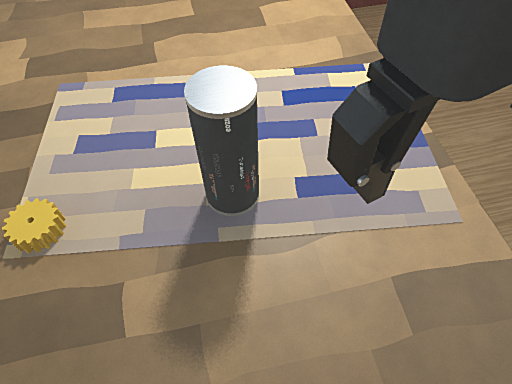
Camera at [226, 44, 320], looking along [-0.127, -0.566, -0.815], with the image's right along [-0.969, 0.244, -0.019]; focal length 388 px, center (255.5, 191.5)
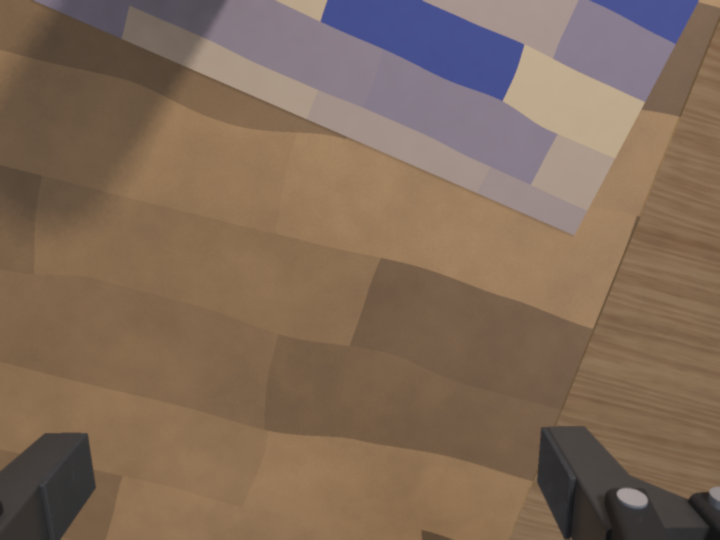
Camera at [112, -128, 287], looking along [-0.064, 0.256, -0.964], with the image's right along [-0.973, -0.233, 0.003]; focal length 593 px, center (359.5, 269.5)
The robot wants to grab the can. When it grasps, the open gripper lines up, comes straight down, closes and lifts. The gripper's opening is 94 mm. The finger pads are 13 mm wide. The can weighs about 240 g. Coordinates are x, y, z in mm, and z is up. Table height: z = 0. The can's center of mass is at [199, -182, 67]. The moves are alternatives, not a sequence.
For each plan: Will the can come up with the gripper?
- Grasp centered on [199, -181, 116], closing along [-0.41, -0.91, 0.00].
Yes
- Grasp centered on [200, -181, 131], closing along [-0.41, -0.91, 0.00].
Yes
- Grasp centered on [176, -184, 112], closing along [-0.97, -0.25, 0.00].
No
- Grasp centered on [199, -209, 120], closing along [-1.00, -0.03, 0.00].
No
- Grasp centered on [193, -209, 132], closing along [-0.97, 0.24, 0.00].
No
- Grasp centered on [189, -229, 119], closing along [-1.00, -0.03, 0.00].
No
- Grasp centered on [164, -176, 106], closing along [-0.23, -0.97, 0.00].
No
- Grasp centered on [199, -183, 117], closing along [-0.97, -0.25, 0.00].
Yes
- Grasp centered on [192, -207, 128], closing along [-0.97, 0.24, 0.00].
No
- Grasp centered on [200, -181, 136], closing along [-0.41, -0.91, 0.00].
No
